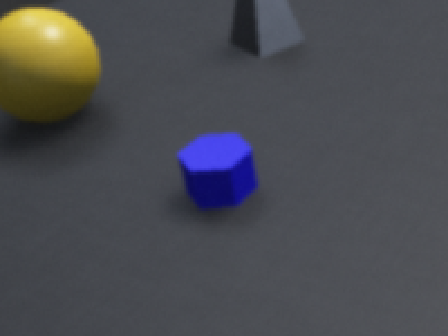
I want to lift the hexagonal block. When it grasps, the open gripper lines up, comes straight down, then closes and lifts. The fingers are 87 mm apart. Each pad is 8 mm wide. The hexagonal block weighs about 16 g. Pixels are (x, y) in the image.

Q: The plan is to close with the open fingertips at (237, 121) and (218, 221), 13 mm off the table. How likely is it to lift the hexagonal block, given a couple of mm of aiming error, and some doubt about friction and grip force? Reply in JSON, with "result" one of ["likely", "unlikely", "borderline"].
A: {"result": "likely"}
